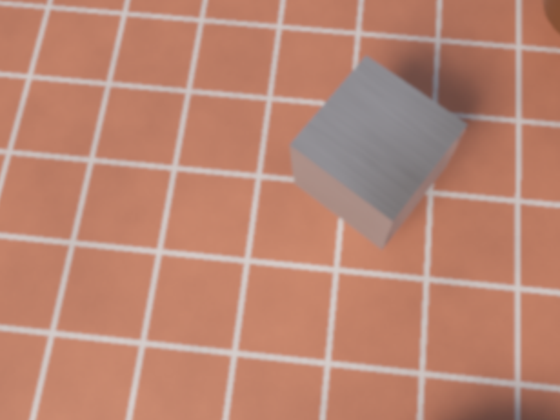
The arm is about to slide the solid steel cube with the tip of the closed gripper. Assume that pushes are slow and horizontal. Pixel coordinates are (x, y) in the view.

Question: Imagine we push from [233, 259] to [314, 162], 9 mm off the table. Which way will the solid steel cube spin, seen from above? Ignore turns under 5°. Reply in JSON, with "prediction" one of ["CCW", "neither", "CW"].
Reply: {"prediction": "CW"}
